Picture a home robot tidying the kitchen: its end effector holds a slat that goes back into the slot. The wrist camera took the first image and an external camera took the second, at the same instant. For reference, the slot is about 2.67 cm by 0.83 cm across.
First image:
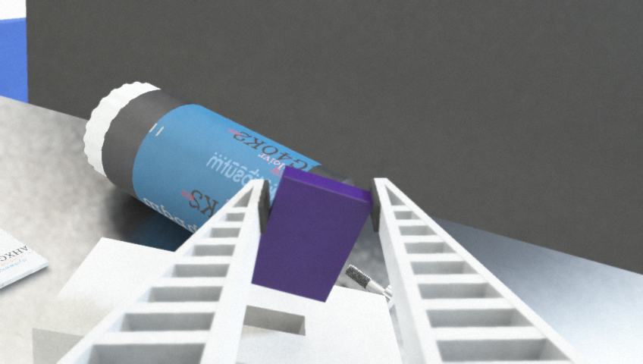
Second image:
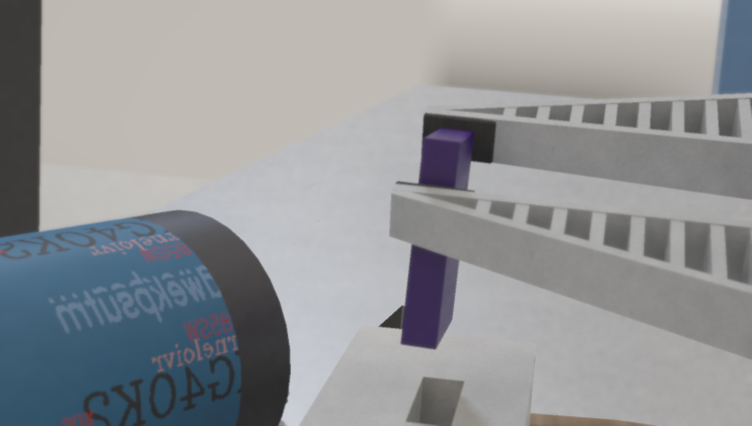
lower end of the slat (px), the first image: (286, 285)
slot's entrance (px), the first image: (264, 318)
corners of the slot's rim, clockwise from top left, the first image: (224, 300), (305, 315), (305, 336), (219, 320)
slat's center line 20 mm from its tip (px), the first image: (307, 235)
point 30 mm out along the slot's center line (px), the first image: (288, 241)
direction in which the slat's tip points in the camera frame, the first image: [-0.34, 0.83, 0.45]
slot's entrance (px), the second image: (436, 400)
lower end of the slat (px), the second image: (427, 332)
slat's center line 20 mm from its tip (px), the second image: (439, 229)
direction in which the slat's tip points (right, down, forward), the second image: [-0.11, 0.98, 0.15]
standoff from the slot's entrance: 12 mm
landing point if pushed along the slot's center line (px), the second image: (423, 392)
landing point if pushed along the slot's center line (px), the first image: (277, 313)
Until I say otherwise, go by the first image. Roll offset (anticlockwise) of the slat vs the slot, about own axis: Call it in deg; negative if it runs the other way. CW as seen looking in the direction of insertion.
-1.2
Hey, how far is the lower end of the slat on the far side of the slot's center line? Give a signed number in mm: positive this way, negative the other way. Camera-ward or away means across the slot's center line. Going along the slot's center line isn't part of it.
4
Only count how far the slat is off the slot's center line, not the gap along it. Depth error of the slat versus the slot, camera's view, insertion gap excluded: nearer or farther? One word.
farther
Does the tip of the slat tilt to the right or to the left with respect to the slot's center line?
left
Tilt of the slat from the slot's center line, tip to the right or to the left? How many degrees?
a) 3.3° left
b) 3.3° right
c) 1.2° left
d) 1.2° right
a
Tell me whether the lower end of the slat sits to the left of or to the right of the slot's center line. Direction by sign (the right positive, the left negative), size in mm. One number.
3
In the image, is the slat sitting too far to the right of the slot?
Yes
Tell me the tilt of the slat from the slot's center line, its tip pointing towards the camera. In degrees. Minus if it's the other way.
-1.6
